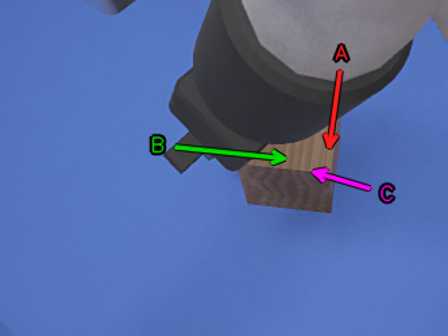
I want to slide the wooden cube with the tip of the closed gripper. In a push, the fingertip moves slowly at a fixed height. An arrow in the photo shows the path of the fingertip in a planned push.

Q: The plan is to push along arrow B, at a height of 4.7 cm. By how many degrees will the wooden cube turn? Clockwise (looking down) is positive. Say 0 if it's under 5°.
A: -40
